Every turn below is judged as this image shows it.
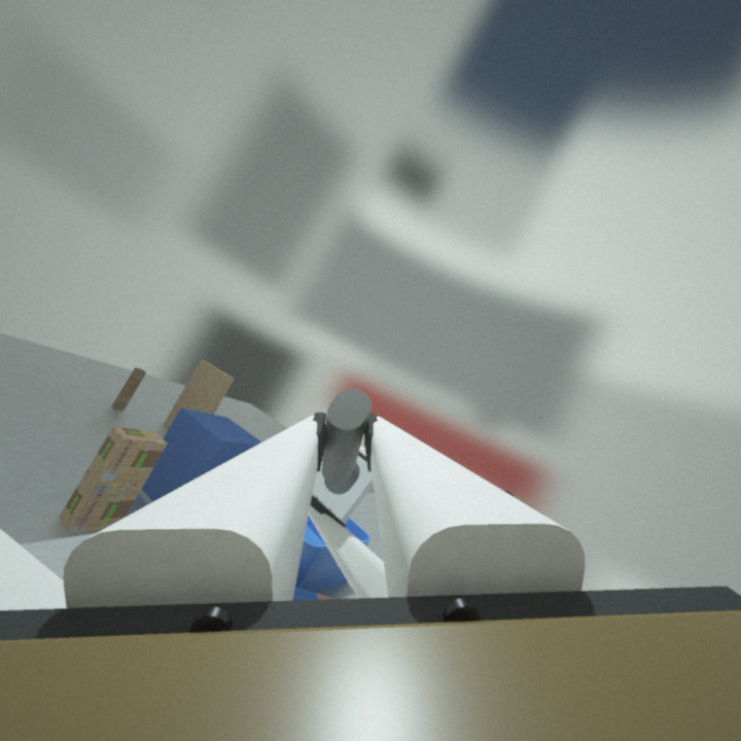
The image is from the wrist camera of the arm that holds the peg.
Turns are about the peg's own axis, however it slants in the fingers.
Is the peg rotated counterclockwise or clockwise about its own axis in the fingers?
clockwise
